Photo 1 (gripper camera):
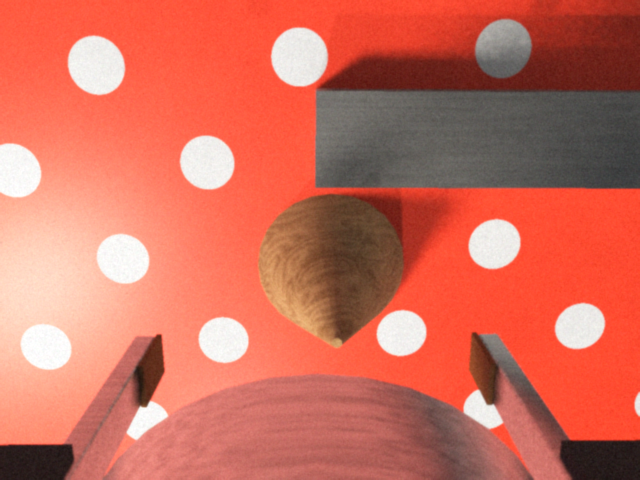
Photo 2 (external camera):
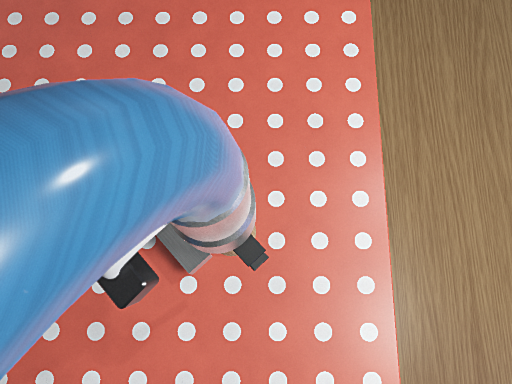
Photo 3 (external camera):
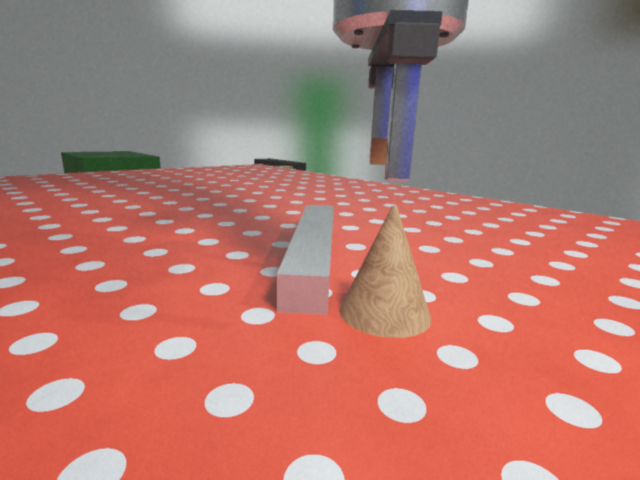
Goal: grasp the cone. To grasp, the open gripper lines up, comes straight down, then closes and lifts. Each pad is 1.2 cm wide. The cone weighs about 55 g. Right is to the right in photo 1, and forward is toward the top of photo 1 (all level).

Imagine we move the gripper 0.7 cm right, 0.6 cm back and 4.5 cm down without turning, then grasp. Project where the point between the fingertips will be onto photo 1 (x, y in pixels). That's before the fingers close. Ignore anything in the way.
(335, 308)

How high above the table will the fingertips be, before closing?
5.7 cm

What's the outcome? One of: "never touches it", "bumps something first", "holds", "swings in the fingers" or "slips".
holds

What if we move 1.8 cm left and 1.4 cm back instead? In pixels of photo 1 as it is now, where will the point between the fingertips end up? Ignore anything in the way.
(253, 397)

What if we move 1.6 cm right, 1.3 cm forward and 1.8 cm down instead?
(368, 286)
